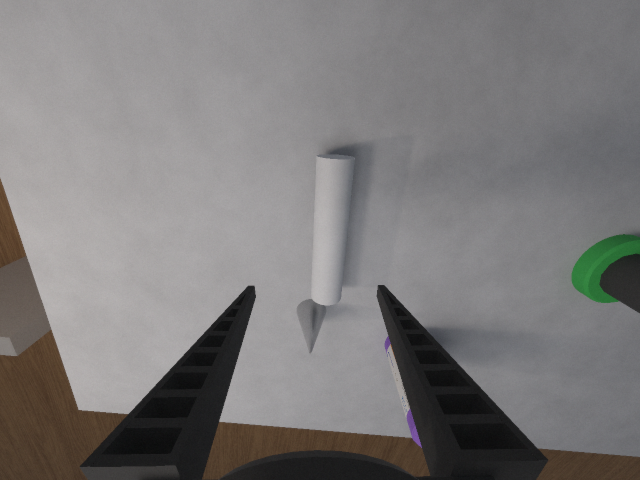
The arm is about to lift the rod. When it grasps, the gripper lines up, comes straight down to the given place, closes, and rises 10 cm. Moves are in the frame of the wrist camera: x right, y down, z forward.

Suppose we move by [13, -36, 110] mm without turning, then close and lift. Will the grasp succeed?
No

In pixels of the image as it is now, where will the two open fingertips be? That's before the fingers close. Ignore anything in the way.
[292, 237] and [366, 237]

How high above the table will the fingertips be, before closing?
32 mm
